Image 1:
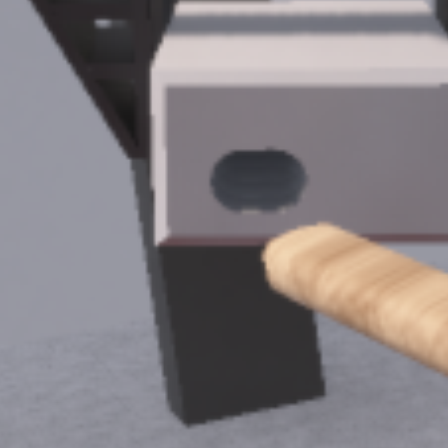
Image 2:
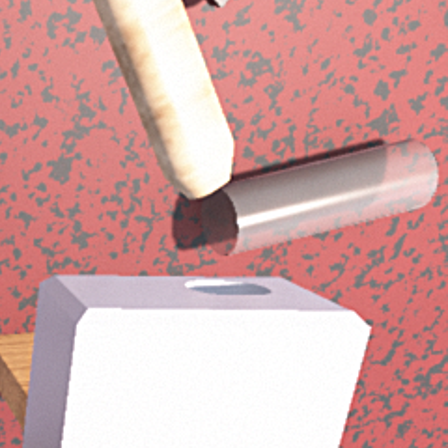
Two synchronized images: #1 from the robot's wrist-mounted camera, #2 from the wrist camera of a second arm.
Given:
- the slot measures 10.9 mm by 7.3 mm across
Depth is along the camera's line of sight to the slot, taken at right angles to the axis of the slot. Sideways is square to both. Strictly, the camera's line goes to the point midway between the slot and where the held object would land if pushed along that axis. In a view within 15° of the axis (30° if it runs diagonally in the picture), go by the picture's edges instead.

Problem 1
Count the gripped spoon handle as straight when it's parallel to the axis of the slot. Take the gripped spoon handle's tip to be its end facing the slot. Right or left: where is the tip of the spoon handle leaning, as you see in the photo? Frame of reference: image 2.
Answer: right
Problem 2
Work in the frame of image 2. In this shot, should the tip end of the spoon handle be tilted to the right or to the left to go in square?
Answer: It should be tilted to the left.
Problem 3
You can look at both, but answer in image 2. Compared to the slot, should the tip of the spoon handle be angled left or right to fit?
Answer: Left.
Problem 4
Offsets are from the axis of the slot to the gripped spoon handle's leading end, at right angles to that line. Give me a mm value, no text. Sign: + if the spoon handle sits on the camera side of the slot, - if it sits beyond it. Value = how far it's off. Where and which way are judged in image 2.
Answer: -3
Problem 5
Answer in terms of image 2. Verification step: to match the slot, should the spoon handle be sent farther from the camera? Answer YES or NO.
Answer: NO
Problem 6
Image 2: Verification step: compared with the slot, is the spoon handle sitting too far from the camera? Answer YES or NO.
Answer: YES
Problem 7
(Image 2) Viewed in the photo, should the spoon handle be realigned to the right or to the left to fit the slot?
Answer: Right
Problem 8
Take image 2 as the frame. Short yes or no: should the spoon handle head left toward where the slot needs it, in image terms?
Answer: No
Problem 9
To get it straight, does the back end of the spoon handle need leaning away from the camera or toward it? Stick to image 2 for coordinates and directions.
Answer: Away from the camera
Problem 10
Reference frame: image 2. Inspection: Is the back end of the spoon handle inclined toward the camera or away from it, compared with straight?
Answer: The back end is inclined 14° toward the camera.
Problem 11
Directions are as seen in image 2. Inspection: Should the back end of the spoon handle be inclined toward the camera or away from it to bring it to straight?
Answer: The back end should be inclined 14° away from the camera.
